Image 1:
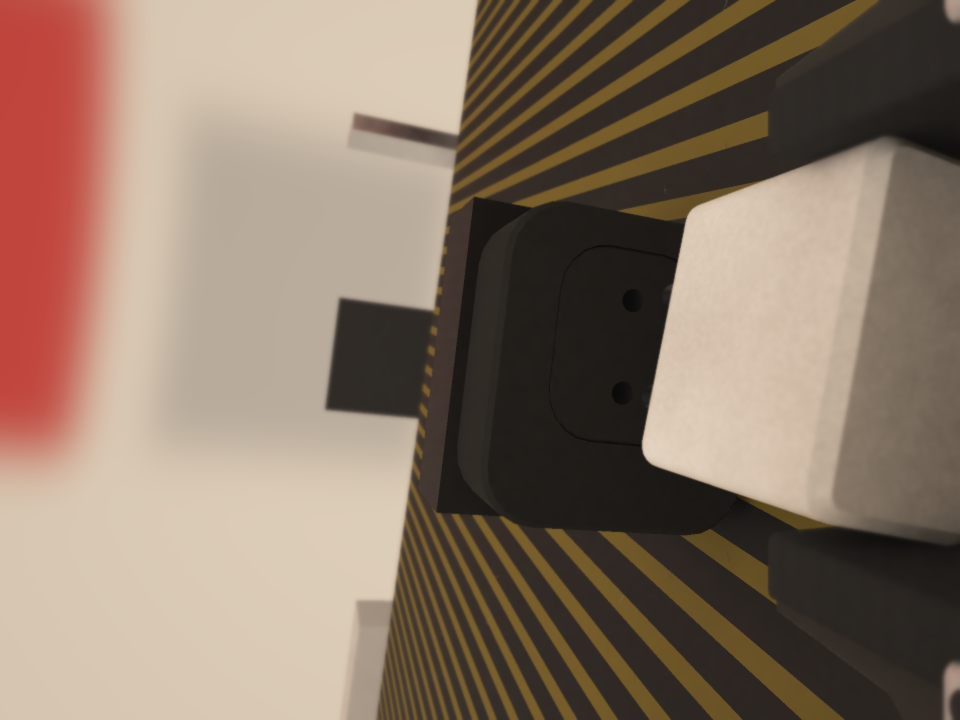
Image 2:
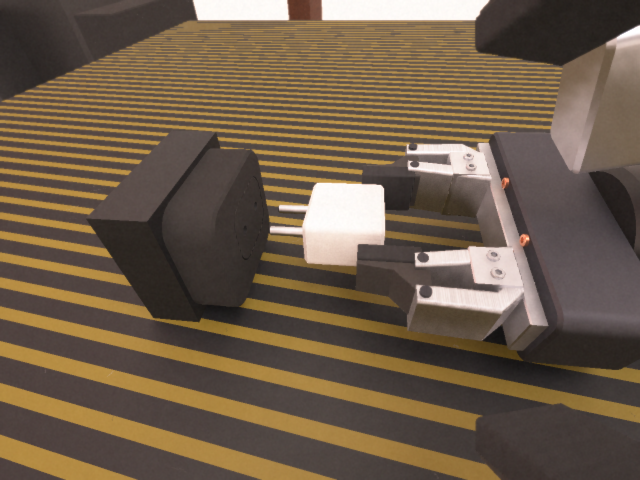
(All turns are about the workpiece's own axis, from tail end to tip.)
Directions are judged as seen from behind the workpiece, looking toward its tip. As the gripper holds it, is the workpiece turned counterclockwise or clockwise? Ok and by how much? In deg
13° clockwise
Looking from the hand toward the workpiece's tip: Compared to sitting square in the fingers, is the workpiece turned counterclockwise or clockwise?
clockwise
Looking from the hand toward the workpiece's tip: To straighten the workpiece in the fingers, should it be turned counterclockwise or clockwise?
counterclockwise
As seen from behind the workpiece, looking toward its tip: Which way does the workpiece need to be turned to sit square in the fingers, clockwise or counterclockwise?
counterclockwise
